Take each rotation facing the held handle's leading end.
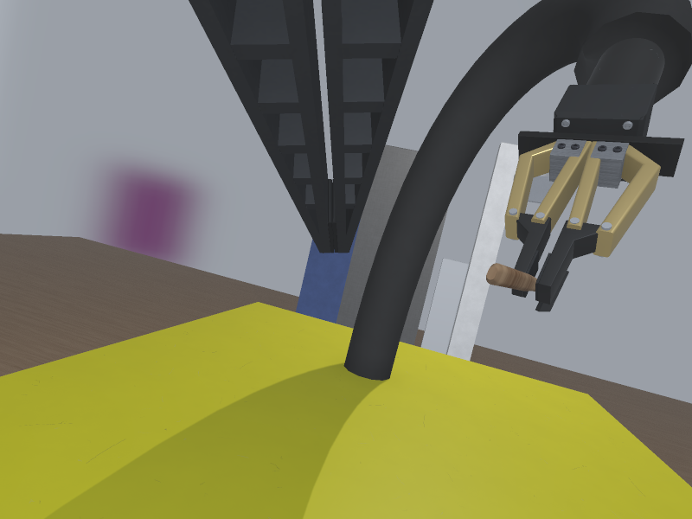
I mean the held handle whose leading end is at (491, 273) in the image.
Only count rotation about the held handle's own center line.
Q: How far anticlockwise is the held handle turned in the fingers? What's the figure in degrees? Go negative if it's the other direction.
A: -9
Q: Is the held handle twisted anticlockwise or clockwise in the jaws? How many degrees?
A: Clockwise, 9°
